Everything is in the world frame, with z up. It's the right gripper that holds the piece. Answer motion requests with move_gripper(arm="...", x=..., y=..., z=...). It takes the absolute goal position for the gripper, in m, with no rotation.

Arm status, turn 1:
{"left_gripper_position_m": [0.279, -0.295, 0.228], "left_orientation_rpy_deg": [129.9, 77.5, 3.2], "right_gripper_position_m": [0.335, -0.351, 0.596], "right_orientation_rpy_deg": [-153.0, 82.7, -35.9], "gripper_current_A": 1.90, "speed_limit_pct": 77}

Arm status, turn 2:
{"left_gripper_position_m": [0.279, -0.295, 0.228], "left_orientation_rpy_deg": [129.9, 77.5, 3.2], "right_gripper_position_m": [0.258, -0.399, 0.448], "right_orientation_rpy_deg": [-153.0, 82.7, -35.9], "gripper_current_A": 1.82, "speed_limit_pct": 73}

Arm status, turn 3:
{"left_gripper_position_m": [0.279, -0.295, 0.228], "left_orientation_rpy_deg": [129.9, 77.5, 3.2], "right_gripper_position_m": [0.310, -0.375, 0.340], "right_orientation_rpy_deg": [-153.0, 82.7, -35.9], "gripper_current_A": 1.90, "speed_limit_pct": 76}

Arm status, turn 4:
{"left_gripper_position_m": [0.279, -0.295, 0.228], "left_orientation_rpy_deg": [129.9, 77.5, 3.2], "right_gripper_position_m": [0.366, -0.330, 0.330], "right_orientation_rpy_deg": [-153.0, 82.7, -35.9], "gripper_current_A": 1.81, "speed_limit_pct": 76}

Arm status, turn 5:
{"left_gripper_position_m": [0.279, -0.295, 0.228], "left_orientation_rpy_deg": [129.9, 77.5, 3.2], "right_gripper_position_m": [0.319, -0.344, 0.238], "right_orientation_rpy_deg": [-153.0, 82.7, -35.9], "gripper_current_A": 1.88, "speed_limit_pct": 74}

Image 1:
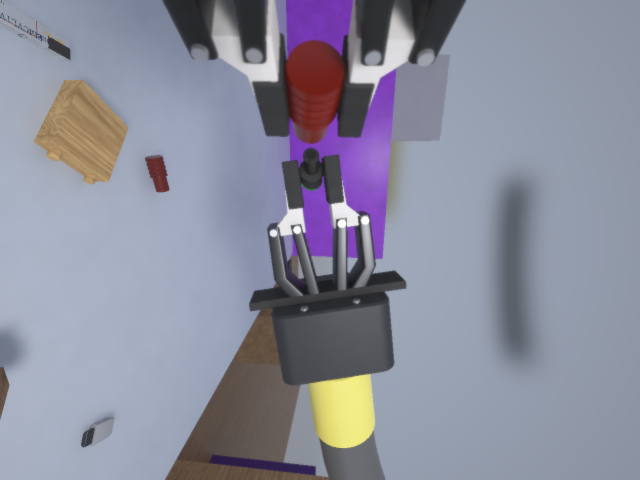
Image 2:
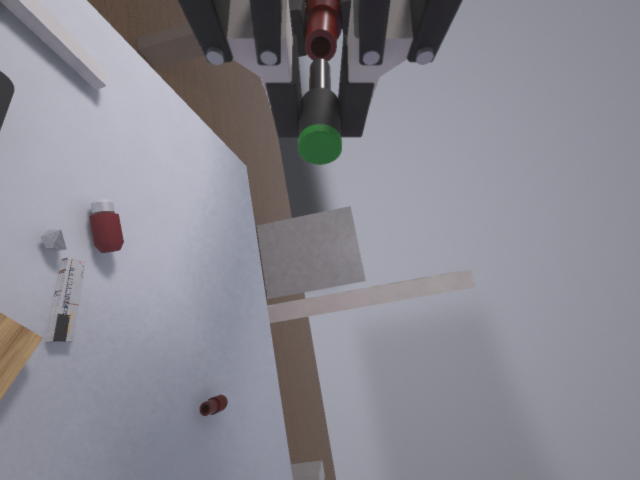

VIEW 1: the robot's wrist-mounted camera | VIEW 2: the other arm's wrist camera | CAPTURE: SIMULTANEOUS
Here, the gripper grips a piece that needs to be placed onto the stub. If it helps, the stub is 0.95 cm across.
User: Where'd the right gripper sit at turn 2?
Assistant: [0.258, -0.399, 0.448]
